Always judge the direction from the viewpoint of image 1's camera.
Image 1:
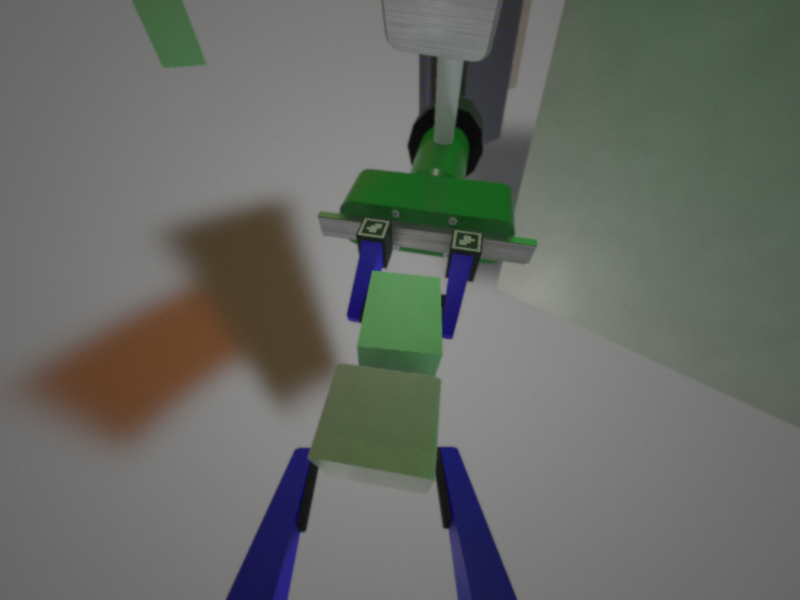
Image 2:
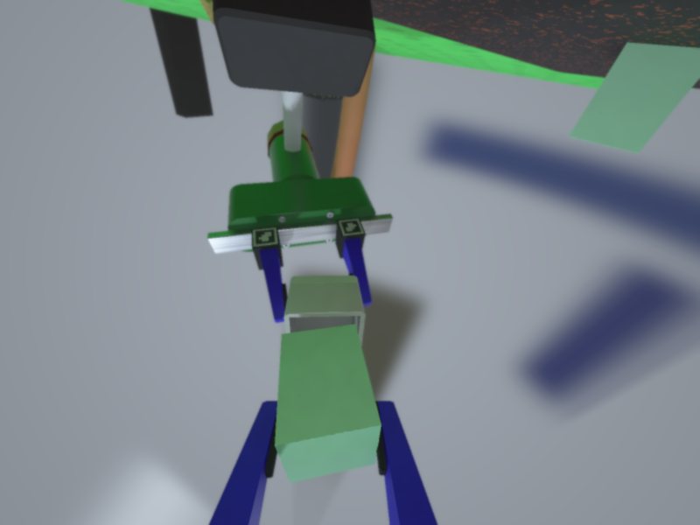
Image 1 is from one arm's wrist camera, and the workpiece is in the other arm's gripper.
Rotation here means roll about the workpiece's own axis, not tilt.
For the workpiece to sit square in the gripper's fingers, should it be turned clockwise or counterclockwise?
Counterclockwise
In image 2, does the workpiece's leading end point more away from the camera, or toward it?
Away
